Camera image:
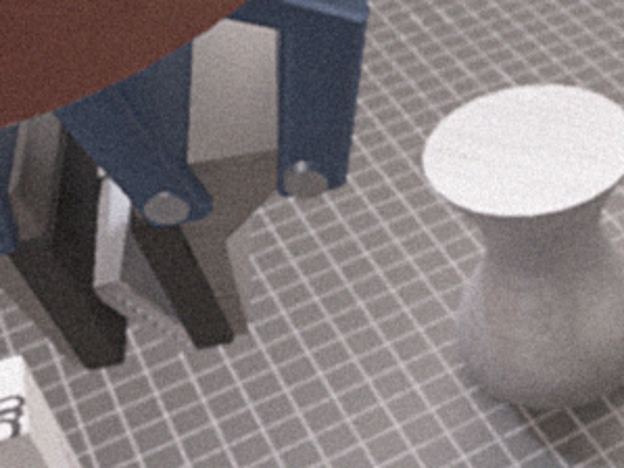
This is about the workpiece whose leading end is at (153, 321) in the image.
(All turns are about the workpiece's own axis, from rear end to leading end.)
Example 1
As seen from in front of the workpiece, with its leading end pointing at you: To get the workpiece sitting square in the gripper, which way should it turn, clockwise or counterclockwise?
Clockwise

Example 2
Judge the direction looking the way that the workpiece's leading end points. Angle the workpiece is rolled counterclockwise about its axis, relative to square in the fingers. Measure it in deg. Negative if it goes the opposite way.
-18
